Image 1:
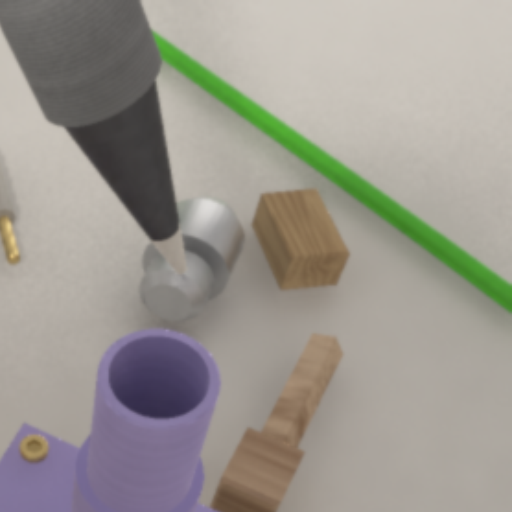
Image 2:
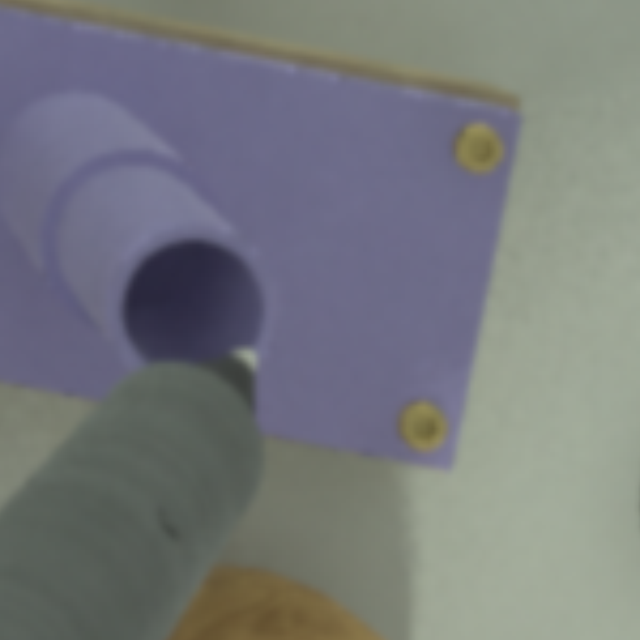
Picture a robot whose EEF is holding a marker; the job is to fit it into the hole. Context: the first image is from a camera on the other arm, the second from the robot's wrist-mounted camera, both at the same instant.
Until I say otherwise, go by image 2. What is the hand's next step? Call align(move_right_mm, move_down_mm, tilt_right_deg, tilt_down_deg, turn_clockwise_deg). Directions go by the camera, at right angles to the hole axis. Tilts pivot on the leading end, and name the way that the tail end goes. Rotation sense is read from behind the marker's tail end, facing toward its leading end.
align(0.0, 1.6, 25, 1, 0)
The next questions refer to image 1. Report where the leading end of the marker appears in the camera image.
[181, 270]
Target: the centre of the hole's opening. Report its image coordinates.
[158, 376]
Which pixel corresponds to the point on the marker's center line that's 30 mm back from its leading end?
[100, 84]
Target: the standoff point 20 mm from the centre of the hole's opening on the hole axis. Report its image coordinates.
[175, 292]
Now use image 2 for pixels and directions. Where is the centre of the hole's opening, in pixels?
[193, 310]
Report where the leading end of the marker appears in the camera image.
[248, 357]
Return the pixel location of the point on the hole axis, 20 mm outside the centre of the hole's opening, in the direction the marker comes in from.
[241, 365]
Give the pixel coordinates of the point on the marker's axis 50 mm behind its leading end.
[122, 521]
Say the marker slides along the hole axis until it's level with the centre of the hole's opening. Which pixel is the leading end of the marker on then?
[193, 295]
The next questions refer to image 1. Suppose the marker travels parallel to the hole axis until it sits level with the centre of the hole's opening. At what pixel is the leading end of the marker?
[161, 368]
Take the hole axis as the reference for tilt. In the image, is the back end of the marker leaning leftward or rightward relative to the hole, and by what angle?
Leftward, 25°
